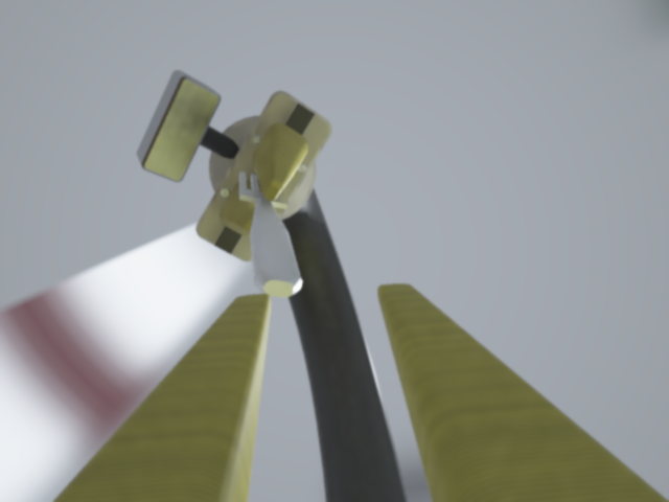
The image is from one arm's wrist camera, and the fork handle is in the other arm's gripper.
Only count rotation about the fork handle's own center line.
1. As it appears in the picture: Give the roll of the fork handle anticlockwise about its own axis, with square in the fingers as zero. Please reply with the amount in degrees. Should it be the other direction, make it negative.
+18.4
